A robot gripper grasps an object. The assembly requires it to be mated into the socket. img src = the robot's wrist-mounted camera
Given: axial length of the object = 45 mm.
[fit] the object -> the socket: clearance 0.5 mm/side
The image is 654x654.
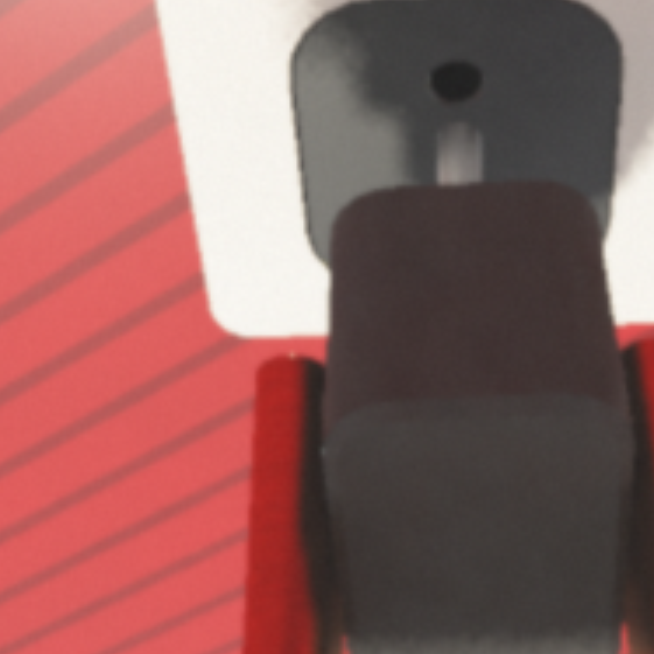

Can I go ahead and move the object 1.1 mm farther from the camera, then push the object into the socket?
Not yet. That move goes the wrong way. Tilt the object's rear end 4 degrees farther from the camera, pivoting on its tip. Move the object 1.1 mm closer to the camera. Then slide it straight in.

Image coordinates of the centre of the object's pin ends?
(461, 210)

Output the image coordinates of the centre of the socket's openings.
(457, 154)

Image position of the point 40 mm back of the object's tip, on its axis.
(479, 522)

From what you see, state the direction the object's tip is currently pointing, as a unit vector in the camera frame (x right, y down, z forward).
[-0.02, -0.66, 0.75]

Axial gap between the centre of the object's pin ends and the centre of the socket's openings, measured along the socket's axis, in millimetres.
7.2 mm

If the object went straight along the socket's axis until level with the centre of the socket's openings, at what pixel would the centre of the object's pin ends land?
(458, 162)

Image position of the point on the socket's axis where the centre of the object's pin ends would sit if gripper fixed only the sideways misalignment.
(460, 202)

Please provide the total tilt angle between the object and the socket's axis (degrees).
4 degrees
